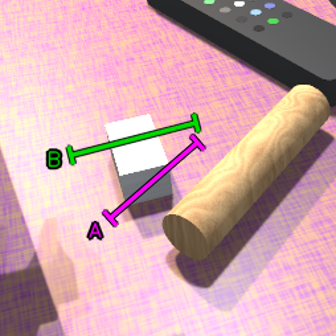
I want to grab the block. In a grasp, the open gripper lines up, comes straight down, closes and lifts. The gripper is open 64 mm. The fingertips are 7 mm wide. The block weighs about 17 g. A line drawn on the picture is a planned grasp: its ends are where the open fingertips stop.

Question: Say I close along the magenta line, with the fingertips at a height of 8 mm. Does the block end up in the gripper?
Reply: No.
